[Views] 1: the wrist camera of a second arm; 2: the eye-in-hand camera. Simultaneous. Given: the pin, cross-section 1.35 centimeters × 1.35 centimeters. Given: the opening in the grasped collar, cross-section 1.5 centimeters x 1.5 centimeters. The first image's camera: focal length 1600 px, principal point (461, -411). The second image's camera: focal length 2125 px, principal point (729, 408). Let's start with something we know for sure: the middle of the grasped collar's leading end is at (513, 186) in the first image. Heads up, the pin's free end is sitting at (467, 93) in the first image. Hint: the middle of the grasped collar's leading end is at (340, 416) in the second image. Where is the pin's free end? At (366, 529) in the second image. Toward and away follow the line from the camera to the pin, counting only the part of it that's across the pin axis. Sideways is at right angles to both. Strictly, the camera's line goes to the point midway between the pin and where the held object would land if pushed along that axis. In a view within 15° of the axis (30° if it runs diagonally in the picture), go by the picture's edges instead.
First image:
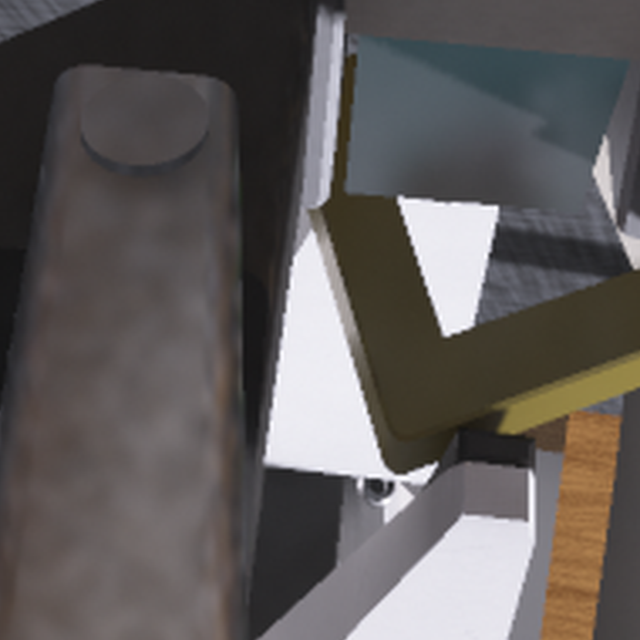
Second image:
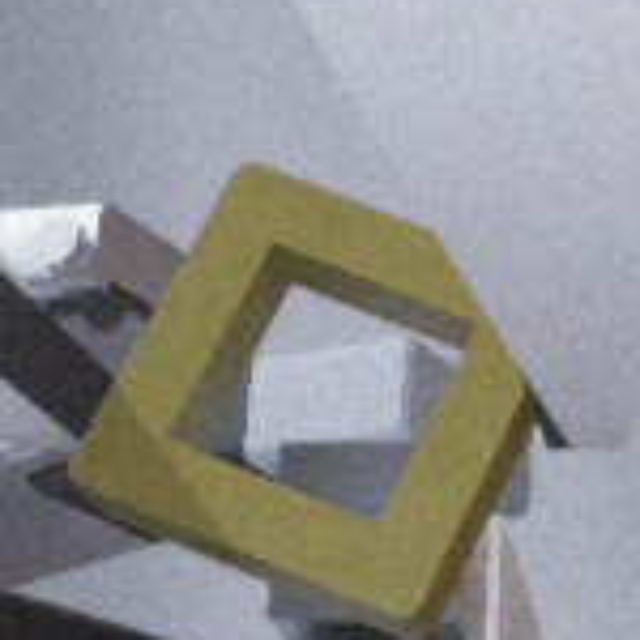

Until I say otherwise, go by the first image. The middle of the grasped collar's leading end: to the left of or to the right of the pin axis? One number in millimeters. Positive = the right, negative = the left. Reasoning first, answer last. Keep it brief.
Leading end at (513, 186), pin at (467, 93)
Gap along the axis ≈ 12.2 mm
Pushed straight on, it lands at (536, 100)
Its miss has a component of 68.4 px to the right
Scale that way ≈ 16.61 px/mm
Offset = 68.4 / 16.61 = 4.1 mm
Answer: 4.1
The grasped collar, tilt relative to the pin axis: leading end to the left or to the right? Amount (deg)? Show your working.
Leading end at (513, 186)
10 mm back along its center line: (498, 247)
If it were straight, that would be at (497, 247)
The difference has a component of 1.5 px to the right
At about 14.3 px/mm, that's 1.5 / 14.3 = 0.1 mm
Its tail end leans asin(0.1 / 10) = 1° that way, so its leading end points to the left
Answer: Left, 1 degree
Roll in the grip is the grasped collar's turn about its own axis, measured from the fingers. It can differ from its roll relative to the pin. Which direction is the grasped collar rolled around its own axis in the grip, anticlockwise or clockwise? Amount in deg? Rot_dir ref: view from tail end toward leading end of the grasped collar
Clockwise, 23 degrees
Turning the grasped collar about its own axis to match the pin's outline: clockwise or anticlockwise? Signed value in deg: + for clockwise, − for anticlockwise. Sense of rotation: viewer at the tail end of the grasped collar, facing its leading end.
-23
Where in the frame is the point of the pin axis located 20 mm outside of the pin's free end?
(440, 228)
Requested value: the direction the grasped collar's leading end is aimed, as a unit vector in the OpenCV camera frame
[0.08, -0.70, -0.71]
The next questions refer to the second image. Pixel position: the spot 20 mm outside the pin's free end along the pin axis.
(316, 435)
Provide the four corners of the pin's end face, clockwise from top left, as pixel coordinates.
(280, 441), (464, 441), (455, 619), (266, 619)
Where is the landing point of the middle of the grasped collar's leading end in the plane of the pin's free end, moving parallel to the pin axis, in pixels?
(369, 474)
